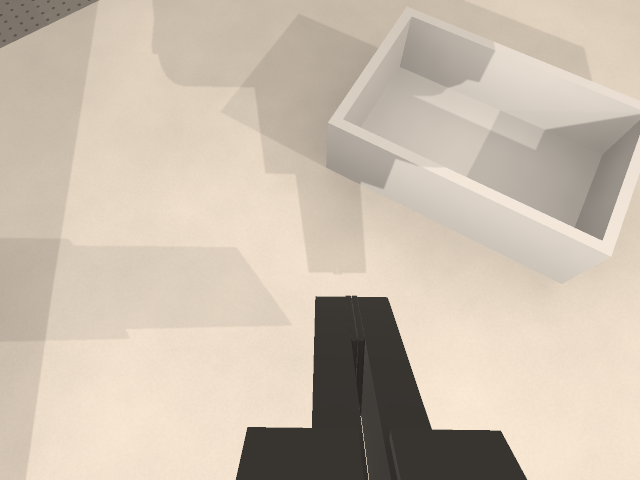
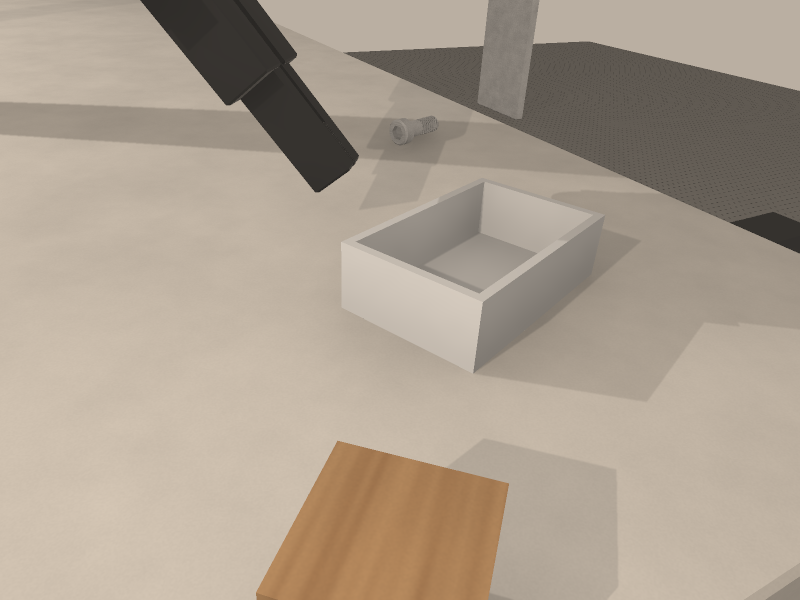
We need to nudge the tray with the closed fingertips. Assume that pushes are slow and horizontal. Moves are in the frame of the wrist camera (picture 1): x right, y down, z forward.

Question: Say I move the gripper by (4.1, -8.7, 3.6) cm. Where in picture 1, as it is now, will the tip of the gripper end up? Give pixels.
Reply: (450, 85)

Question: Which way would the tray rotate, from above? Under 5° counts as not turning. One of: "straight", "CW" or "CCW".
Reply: CW
